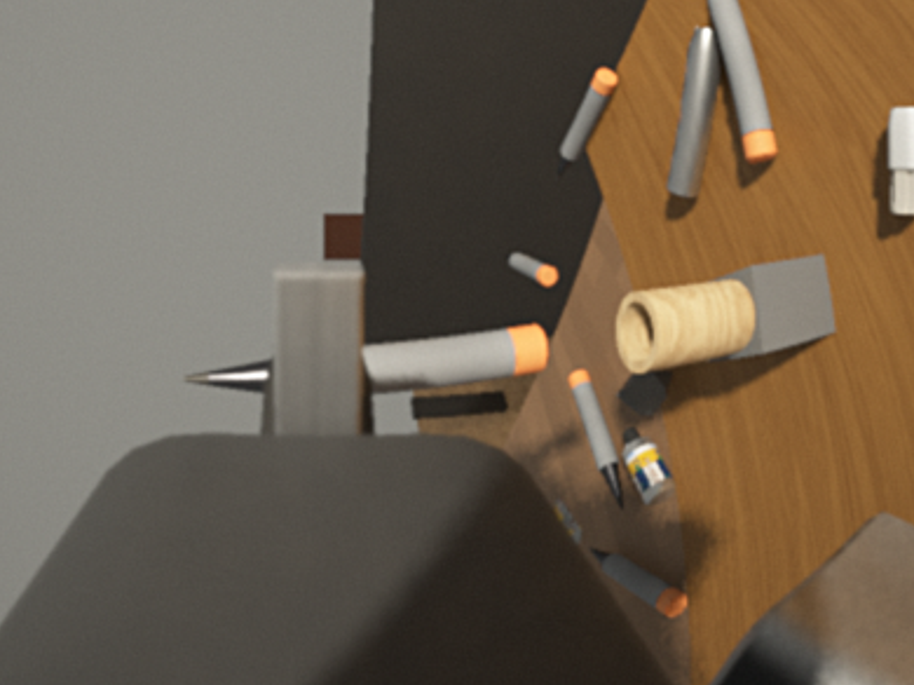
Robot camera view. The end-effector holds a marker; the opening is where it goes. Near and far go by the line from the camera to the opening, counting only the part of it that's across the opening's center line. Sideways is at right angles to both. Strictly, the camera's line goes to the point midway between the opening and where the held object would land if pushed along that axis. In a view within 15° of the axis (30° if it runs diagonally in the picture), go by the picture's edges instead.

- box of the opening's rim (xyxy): [620, 301, 653, 363]
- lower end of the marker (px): x=539, y=347
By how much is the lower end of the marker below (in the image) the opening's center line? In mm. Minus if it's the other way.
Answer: 1.2
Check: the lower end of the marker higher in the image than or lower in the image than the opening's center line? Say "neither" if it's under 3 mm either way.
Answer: neither
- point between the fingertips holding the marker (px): x=318, y=370
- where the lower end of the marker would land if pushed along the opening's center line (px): x=633, y=336
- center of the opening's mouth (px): x=636, y=332
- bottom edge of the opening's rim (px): x=638, y=363
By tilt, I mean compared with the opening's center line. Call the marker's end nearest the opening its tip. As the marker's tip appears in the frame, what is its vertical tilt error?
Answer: Tip tilted up
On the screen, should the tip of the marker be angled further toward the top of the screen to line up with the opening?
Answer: No
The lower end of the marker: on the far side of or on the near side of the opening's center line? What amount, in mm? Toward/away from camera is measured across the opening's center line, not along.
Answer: far side, 2.0 mm
